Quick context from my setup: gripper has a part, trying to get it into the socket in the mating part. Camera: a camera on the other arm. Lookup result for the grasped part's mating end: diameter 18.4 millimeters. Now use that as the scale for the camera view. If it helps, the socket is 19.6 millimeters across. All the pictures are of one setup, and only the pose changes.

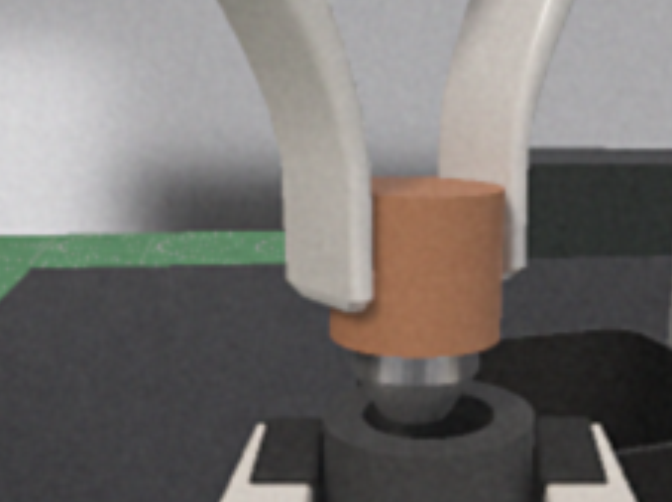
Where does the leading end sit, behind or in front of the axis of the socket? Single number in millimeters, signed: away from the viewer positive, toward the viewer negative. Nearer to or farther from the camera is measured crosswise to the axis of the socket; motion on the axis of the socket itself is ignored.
-1.5
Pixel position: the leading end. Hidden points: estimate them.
(413, 411)
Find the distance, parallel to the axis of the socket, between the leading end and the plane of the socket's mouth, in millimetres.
0.8 mm

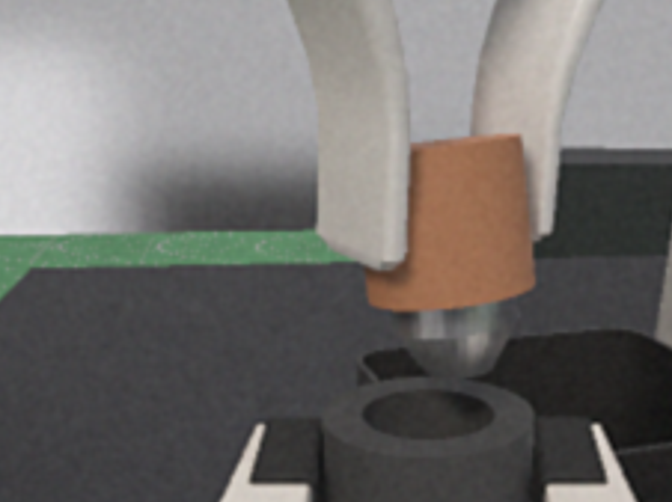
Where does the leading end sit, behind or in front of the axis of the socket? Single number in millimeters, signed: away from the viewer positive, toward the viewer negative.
1.2
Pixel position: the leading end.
(459, 369)
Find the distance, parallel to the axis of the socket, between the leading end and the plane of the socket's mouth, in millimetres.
6.4 mm

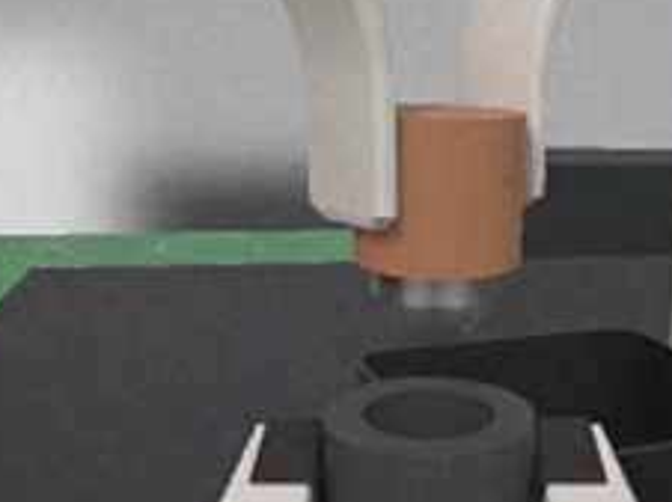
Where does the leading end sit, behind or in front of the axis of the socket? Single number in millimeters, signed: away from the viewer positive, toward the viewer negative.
4.3
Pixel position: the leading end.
(434, 336)
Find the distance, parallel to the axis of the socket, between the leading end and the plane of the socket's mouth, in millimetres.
10.5 mm

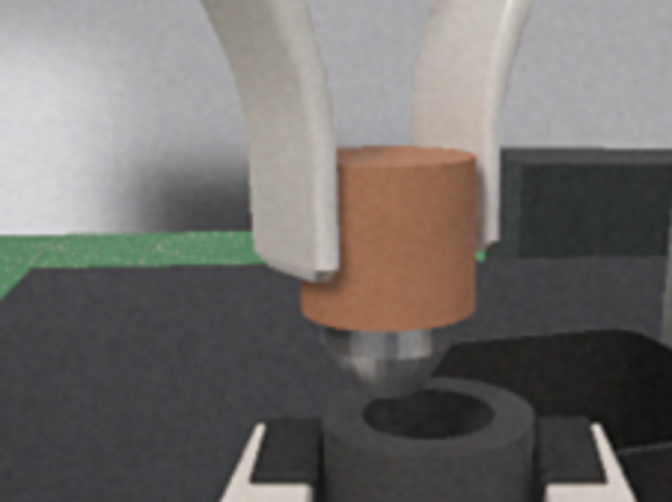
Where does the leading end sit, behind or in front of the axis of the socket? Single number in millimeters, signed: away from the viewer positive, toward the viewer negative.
-2.5
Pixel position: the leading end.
(389, 386)
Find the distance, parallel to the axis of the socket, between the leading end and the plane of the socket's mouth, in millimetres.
5.2 mm

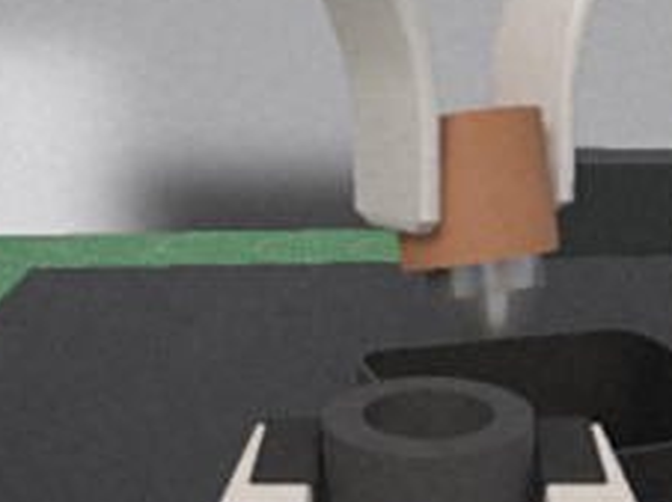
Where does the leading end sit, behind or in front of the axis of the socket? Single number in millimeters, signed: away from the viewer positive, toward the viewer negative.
9.3
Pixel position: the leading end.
(489, 335)
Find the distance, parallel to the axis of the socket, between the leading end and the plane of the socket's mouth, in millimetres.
9.2 mm
